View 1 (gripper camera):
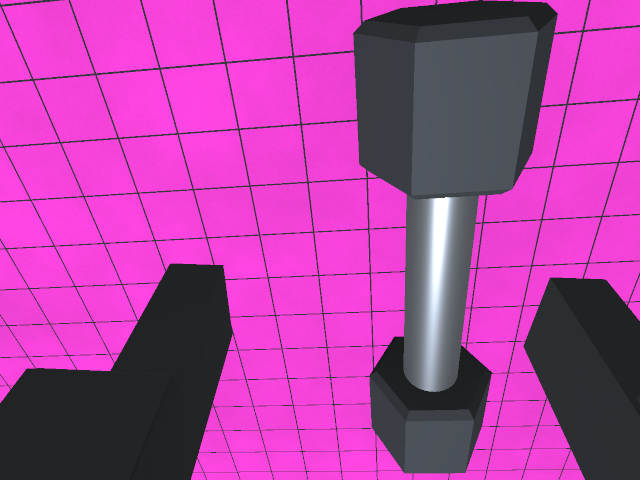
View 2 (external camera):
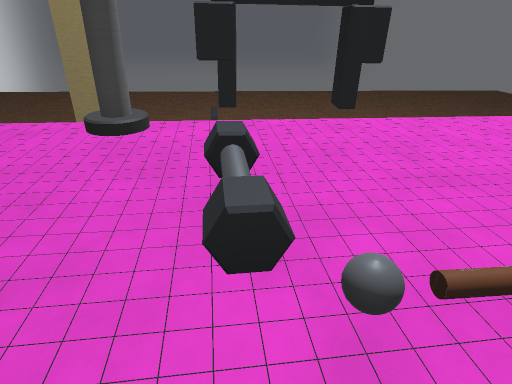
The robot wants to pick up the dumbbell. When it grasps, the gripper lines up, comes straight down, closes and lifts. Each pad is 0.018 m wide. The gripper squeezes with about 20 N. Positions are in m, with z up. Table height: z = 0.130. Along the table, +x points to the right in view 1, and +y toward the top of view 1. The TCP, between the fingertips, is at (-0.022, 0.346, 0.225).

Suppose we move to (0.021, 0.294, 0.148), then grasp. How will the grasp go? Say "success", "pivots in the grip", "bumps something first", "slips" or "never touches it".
success

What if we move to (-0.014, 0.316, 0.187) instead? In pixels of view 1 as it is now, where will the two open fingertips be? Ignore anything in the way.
(293, 292) and (489, 299)

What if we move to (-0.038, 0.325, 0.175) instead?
(219, 246) and (407, 253)
